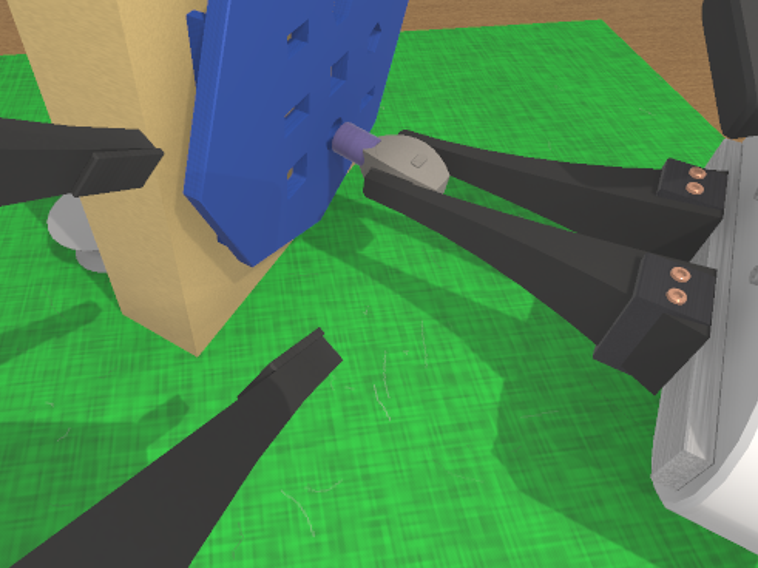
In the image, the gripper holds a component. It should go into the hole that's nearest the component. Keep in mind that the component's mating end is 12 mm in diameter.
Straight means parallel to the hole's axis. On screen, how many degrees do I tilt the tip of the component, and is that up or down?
8°, down
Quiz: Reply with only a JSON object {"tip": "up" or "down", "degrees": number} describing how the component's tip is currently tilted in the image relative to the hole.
{"tip": "up", "degrees": 8}
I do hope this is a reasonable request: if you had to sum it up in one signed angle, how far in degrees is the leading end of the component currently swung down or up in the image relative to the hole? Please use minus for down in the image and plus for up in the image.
+8°
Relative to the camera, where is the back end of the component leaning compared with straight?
Toward the camera
